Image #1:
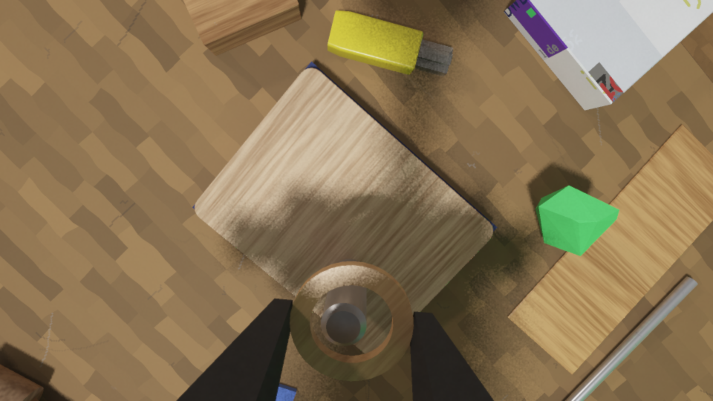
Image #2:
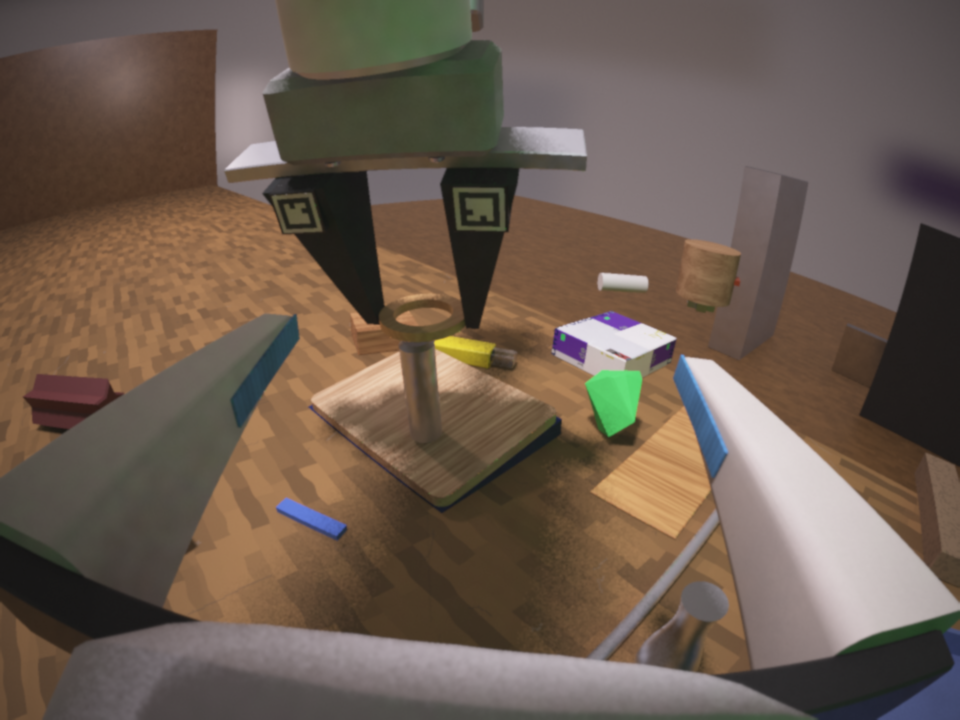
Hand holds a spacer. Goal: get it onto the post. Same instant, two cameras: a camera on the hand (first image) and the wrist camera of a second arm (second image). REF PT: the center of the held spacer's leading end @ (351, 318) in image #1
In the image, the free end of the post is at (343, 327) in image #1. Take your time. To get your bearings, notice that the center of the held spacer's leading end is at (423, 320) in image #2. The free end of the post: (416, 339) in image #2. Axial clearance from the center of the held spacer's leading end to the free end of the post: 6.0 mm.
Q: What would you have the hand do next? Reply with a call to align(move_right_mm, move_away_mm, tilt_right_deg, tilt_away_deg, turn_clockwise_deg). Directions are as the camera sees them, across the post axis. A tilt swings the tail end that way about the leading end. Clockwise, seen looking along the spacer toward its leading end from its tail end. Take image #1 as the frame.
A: align(-2.5, 6.2, 0, 0, 0)

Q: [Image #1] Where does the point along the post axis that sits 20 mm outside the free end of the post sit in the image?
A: (339, 359)

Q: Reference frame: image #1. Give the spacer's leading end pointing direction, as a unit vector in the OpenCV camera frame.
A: [0.02, -0.17, 0.99]

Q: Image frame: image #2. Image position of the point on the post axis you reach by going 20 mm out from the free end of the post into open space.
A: (411, 296)

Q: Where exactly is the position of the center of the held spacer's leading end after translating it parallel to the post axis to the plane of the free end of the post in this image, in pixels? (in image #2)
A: (425, 333)

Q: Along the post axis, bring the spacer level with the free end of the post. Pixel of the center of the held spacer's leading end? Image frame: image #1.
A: (352, 310)
